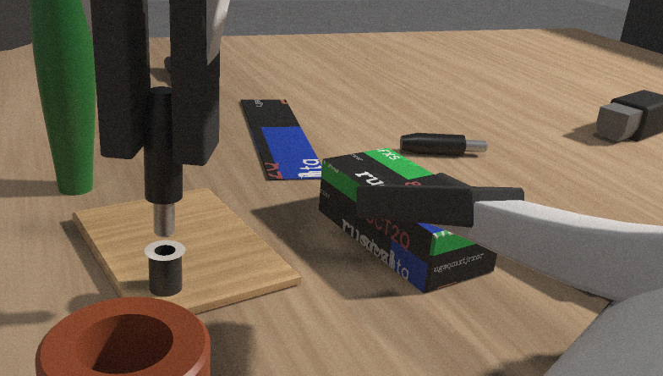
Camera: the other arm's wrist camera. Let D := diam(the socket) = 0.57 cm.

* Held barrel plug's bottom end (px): (164, 234)
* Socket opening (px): (165, 250)
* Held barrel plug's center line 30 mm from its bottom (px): (162, 126)
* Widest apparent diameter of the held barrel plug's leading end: 15 px
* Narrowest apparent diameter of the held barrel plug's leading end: 7 px
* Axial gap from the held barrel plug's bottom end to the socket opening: 7 mm
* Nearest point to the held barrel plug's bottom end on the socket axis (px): (164, 226)
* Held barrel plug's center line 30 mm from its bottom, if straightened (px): (161, 126)
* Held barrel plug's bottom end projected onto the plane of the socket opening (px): (165, 258)
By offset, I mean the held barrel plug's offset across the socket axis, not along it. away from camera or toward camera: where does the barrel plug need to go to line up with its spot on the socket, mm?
away from camera, 4 mm
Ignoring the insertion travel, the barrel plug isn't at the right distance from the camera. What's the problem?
It's too close to the camera.
